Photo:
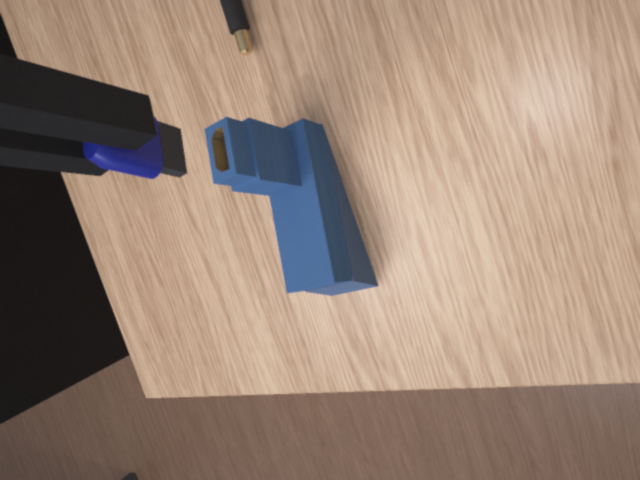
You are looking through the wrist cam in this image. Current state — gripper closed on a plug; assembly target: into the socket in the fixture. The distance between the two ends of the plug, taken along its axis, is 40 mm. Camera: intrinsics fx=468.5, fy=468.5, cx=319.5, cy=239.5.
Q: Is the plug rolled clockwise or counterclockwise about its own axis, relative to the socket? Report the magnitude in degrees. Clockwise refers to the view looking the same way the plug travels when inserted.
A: Counterclockwise, 4.1 deg
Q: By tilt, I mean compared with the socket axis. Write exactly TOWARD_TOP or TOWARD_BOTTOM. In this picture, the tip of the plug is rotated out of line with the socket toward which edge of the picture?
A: TOWARD_BOTTOM
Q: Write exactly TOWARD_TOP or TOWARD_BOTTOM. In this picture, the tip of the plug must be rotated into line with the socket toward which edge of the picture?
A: TOWARD_TOP
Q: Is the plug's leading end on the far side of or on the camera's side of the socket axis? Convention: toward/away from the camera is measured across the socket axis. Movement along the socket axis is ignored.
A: Camera's side
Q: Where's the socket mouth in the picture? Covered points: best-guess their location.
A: (219, 150)
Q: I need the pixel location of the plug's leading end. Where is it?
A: (178, 154)
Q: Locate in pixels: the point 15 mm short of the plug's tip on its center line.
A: (148, 146)
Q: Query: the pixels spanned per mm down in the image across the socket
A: 2.1
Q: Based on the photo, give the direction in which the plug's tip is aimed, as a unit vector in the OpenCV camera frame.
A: [0.57, 0.08, 0.82]
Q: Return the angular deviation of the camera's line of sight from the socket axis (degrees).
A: 48.3 deg
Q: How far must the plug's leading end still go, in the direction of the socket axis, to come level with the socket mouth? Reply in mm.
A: 26 mm
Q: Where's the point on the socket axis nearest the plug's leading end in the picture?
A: (175, 141)
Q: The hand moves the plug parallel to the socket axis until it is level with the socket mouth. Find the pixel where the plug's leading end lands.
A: (221, 162)
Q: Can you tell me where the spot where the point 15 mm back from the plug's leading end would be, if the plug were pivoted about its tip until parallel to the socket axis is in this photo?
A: (148, 149)
